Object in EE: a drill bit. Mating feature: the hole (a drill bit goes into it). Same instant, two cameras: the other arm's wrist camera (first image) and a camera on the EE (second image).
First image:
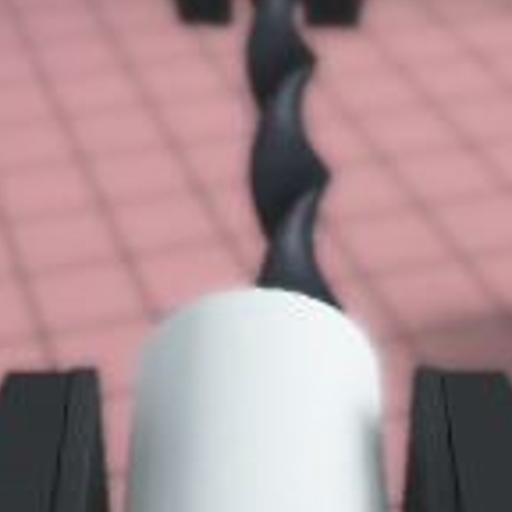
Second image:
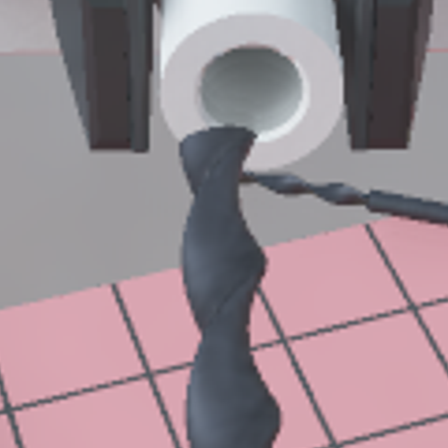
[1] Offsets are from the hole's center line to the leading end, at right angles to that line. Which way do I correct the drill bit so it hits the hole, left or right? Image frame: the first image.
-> left
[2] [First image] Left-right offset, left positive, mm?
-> -2.6 mm
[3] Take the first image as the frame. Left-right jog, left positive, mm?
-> 2.6 mm
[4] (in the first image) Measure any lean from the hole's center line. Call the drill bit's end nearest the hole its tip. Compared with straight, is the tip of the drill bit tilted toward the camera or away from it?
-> The tip is tilted 1.8° toward the camera.
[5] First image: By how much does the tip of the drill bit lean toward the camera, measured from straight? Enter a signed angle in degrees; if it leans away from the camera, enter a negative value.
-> 1.8°
